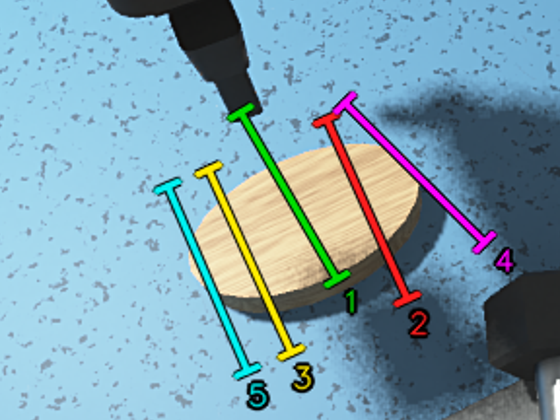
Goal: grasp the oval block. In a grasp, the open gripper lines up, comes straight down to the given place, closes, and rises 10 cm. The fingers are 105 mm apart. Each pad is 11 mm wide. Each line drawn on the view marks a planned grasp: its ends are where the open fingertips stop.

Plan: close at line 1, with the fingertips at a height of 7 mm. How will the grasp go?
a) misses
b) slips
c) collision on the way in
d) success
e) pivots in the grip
c
